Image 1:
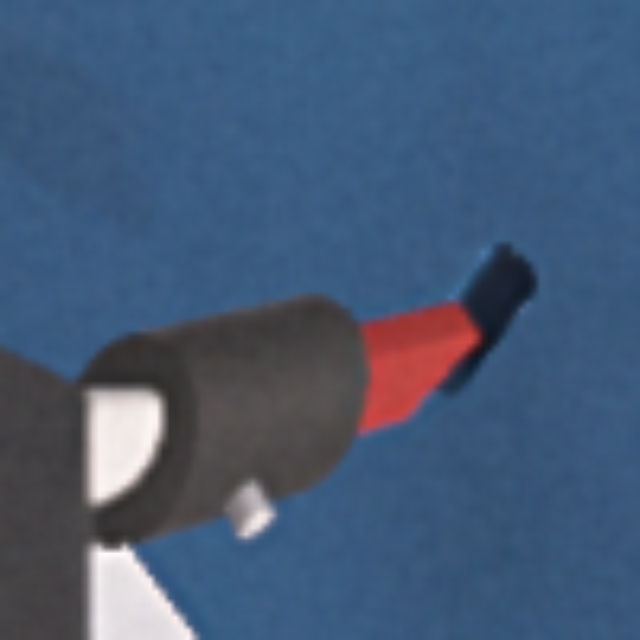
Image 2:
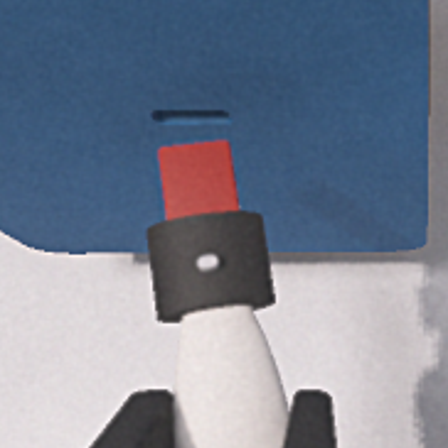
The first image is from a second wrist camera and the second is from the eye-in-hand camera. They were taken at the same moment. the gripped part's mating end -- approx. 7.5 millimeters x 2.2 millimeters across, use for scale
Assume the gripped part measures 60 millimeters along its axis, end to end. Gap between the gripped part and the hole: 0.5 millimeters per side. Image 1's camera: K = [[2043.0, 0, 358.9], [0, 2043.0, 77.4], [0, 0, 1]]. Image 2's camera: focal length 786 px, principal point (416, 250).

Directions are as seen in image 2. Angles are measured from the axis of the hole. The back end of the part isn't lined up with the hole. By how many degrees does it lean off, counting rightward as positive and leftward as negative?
+11°
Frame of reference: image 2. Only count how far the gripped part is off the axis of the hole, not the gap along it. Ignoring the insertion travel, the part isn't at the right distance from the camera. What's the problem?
It's too close to the camera.
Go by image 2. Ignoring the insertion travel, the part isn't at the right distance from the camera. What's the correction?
Move it farther from the camera.
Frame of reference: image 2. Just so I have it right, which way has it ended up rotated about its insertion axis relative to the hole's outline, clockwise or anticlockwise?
Clockwise
